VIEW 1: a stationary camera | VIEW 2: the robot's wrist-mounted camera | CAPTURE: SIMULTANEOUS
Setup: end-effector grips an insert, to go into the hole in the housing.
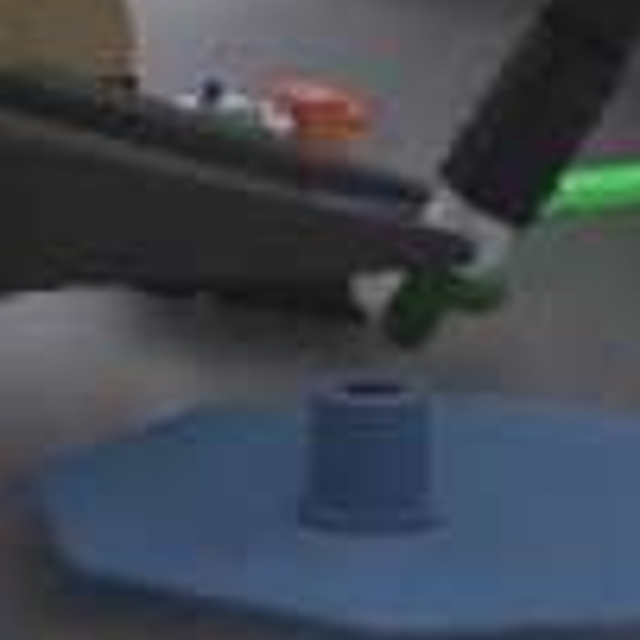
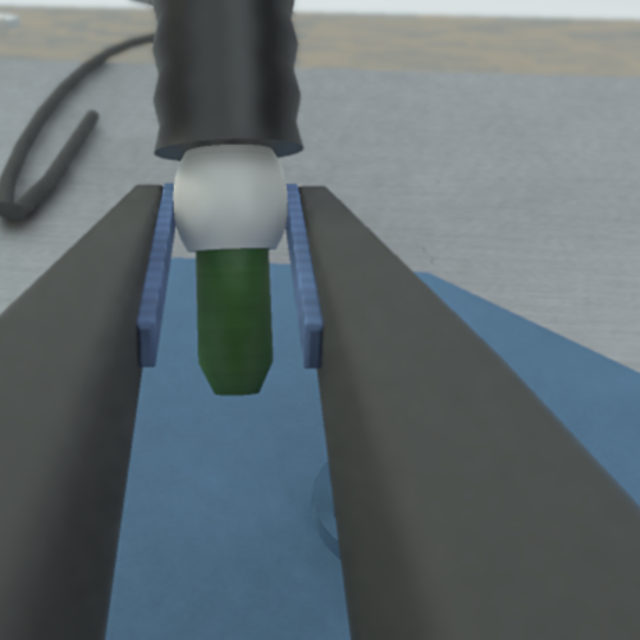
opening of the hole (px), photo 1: (371, 389)
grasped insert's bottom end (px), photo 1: (396, 341)
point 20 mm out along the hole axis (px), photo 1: (376, 264)
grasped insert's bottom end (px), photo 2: (236, 393)
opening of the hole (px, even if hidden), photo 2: (410, 385)
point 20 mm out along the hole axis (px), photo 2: (422, 241)
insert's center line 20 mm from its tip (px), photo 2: (231, 225)
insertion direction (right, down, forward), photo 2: [0.00, 0.94, 0.33]
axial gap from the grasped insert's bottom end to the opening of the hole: 2.5 mm
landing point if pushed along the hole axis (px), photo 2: (236, 411)
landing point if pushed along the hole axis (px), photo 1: (396, 356)
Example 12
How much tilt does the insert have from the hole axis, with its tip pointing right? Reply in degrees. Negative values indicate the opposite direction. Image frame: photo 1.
-27
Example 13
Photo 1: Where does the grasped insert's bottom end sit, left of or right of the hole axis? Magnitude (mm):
right, 3.7 mm
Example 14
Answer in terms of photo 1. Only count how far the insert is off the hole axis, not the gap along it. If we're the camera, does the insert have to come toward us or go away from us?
toward us
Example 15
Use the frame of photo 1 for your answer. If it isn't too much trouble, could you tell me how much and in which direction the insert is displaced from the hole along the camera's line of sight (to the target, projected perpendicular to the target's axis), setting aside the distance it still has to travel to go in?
22.4 mm away from the camera
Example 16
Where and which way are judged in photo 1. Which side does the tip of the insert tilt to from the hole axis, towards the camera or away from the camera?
away
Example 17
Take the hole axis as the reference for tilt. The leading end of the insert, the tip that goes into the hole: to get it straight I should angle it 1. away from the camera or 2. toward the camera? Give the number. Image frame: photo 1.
2
